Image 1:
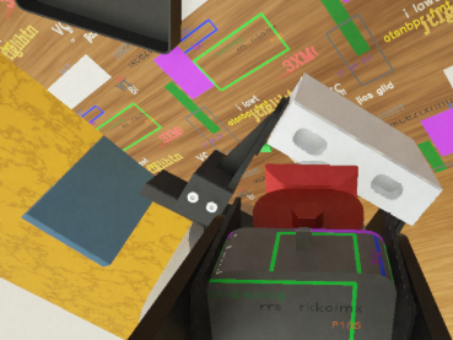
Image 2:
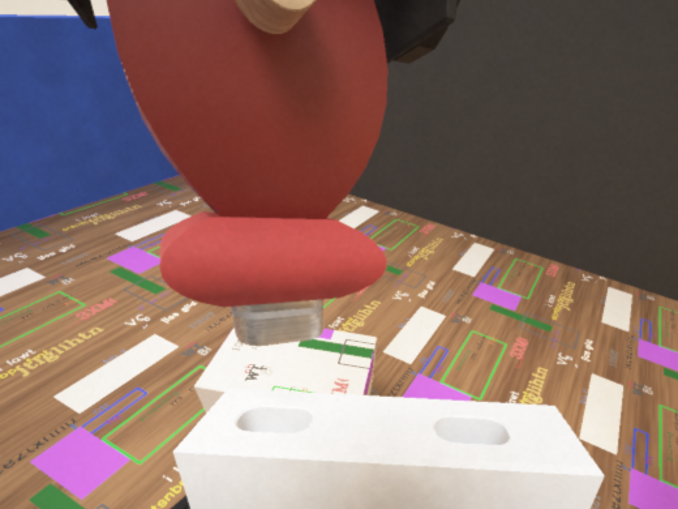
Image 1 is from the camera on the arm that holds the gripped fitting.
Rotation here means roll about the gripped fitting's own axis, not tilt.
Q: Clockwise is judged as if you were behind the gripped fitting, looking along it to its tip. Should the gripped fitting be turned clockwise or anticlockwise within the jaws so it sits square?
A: Clockwise
